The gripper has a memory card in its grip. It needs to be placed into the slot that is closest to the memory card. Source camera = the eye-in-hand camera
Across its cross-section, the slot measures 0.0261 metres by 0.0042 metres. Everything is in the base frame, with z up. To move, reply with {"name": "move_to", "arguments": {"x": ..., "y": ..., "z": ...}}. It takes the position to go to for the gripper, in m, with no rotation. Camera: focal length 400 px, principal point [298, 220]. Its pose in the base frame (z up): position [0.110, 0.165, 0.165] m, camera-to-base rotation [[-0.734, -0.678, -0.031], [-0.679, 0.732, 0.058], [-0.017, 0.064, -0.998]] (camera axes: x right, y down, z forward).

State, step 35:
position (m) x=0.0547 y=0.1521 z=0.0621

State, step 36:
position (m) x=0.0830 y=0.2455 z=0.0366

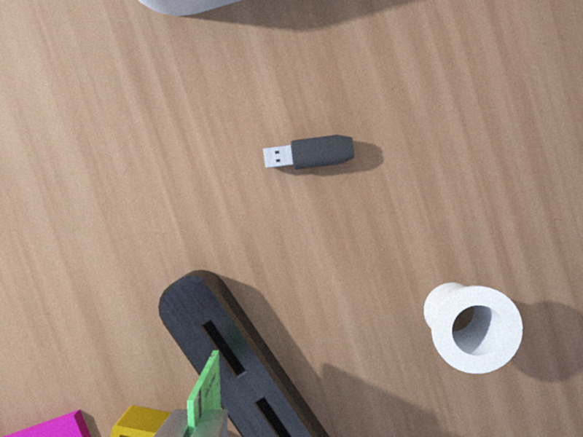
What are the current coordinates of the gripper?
x=0.0830 y=0.2455 z=0.0366
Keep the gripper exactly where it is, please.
{"name": "move_to", "arguments": {"x": 0.0830, "y": 0.2455, "z": 0.0366}}
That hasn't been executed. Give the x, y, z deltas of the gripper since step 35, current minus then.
x=0.0283 y=0.0934 z=-0.0255
